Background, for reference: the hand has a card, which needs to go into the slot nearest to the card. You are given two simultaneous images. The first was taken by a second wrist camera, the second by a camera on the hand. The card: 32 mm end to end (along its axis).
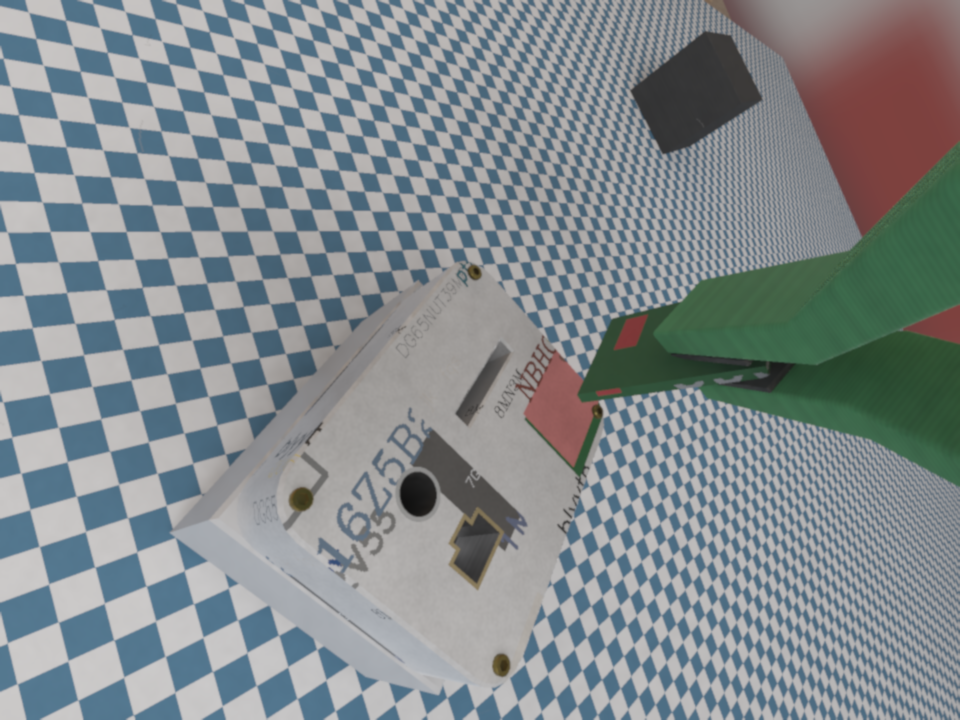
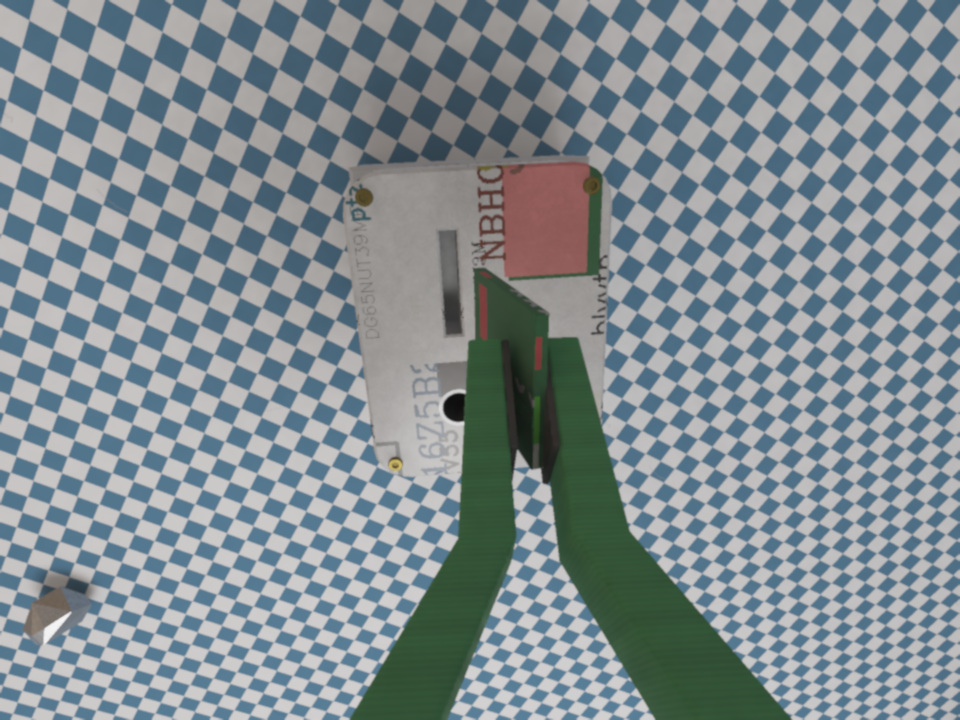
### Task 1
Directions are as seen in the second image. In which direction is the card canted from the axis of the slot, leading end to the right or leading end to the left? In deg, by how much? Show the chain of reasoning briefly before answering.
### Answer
Leading end at (479, 328)
30 mm back along its center line: (535, 390)
If it were straight, that would be at (498, 394)
The difference has a component of 36.9 px to the right
At about 6.94 px/mm, that's 36.9 / 6.94 = 5.3 mm
Its back end leans asin(5.3 / 30) = 10° that way, so its leading end points to the left
So: Left, 10°

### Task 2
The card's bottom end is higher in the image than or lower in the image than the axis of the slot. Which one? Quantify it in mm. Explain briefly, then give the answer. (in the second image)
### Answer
Leading end at (479, 328), slot at (451, 284)
Gap along the axis ≈ 30.9 mm
Pushed straight in, it lands at (468, 290)
Its miss has a component of 6.0 px toward the bottom of the picture
Scale that way ≈ 3.98 px/mm
Offset = 6.0 / 3.98 = 1.5 mm
So: Lower, 1.5 mm

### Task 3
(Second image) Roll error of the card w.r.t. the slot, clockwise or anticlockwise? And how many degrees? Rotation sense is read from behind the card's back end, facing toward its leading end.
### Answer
Clockwise, 2°

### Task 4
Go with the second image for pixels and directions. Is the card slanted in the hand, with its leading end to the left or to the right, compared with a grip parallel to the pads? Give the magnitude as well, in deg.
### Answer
Left, 13°
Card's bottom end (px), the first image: (597, 357)
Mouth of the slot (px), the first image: (486, 380)
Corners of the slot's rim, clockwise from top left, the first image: (501, 339), (512, 351), (469, 425), (456, 413)
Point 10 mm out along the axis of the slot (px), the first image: (514, 367)
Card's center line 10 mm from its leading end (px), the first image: (644, 348)
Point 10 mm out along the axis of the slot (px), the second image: (452, 294)
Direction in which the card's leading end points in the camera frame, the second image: [-0.26, -0.35, 0.90]
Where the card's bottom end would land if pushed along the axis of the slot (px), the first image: (495, 397)
